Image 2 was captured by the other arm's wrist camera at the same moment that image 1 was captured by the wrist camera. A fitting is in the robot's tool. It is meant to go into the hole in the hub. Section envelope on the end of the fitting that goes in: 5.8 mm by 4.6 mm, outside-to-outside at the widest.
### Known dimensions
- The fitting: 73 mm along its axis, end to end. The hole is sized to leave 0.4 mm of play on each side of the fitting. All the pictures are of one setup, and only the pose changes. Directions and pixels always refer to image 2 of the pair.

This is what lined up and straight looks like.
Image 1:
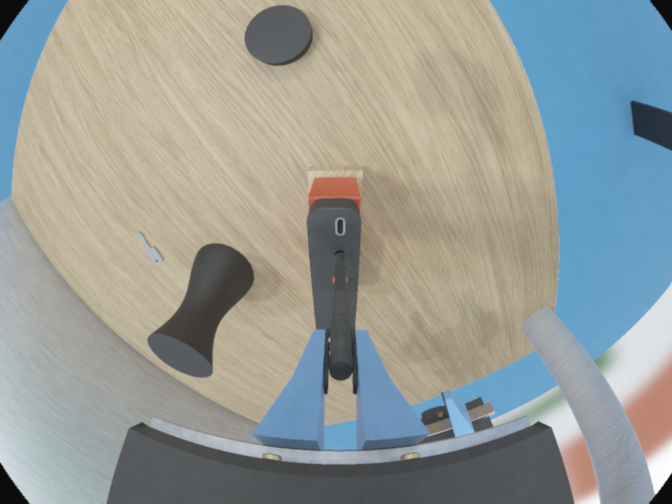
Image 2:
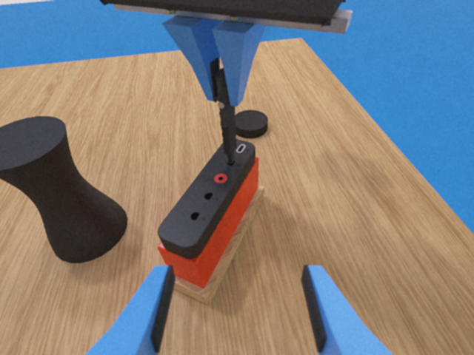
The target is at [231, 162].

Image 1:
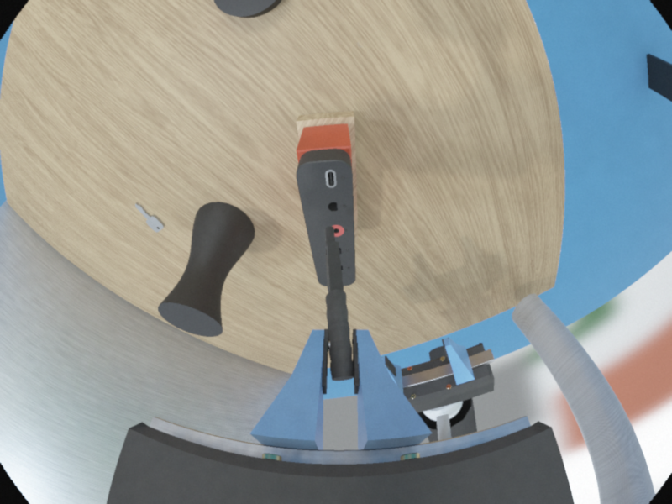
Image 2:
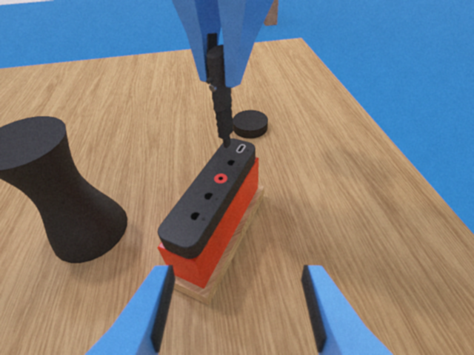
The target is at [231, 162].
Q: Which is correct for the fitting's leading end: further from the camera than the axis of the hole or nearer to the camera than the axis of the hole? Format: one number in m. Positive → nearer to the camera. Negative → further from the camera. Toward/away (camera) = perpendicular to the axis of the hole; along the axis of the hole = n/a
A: 0.0000
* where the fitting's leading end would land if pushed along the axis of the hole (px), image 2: [228, 162]

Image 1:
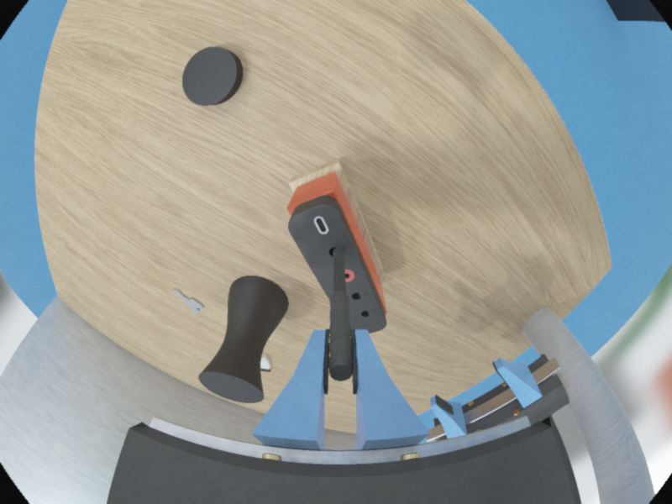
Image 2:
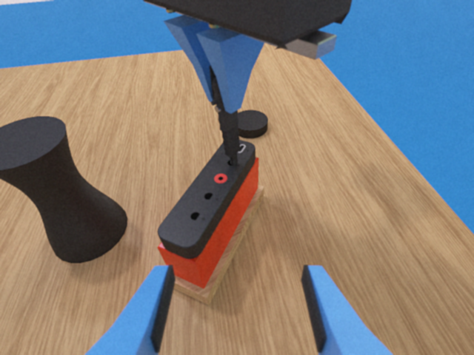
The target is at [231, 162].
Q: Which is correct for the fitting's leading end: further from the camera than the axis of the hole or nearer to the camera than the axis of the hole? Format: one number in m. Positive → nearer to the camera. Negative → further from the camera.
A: 0.0012
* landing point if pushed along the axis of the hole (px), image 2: [234, 163]

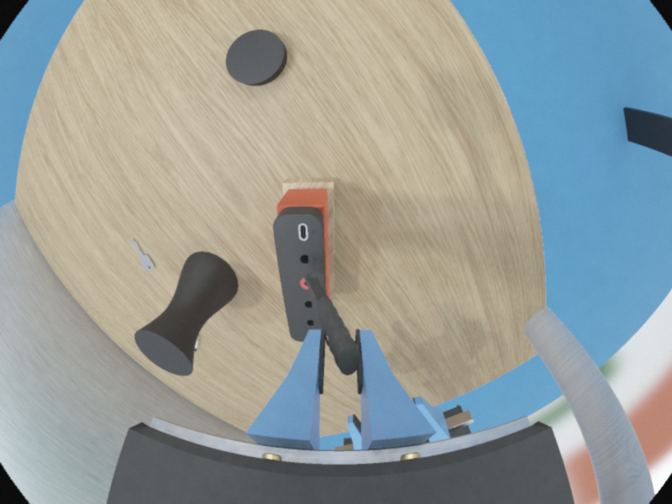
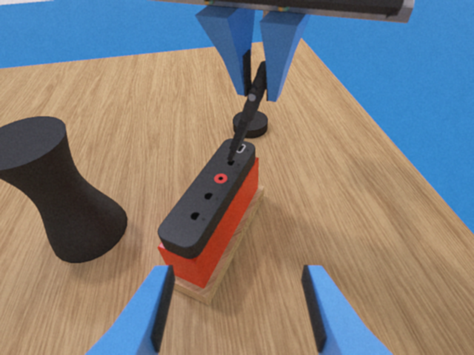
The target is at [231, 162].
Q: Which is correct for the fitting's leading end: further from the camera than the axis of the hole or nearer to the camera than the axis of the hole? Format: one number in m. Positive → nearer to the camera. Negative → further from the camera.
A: 0.0074
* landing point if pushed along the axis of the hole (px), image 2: [231, 169]

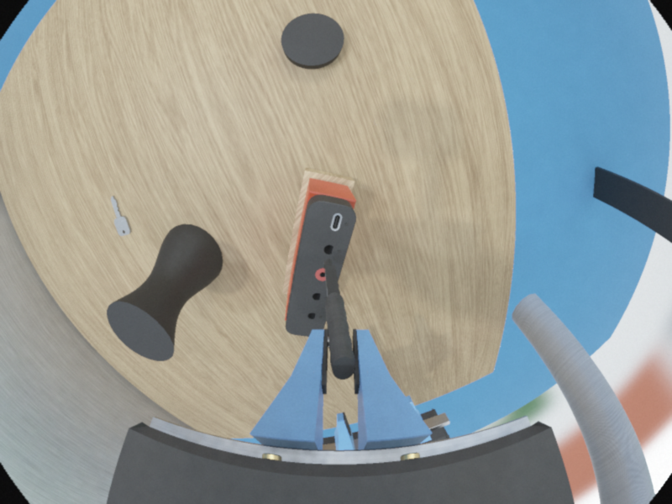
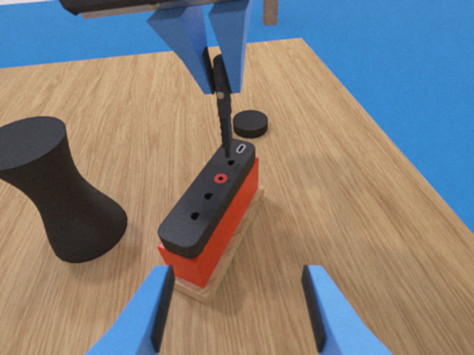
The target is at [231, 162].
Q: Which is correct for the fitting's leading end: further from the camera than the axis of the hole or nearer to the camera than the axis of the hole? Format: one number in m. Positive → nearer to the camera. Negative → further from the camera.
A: 0.0029
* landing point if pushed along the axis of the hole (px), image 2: [229, 165]

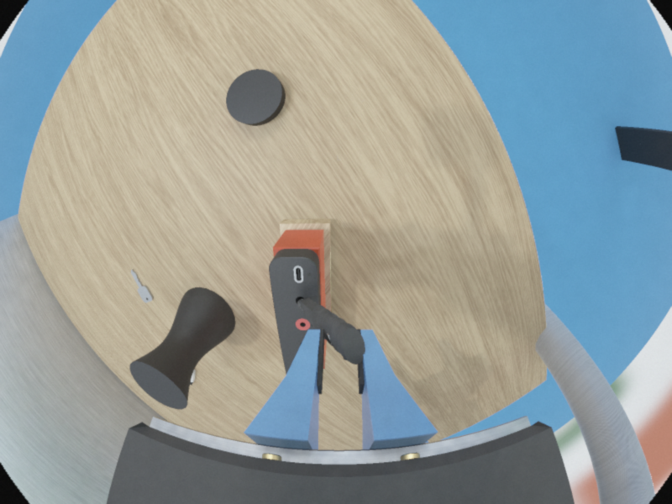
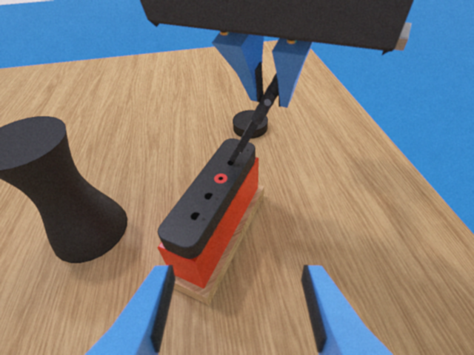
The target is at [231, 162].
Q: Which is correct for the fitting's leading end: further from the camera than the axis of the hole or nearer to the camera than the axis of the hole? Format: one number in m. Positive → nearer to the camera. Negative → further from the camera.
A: 0.0004
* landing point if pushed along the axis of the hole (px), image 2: [233, 162]
